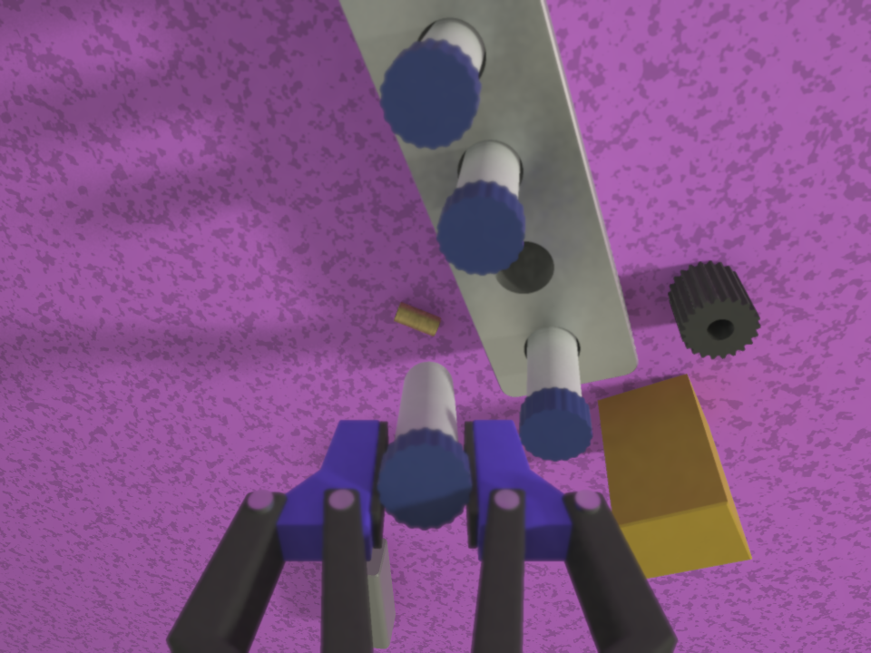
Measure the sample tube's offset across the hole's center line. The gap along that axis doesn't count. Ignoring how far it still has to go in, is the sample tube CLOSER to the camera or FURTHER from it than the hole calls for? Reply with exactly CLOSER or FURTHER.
FURTHER
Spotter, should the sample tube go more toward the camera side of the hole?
Yes
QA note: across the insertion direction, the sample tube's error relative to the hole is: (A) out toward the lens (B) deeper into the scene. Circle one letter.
B
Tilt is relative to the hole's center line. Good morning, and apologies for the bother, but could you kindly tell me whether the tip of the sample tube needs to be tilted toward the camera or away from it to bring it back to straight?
Toward
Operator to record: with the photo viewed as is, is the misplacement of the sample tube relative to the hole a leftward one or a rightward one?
Leftward
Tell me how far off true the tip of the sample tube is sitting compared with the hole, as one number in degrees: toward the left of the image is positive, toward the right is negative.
5°
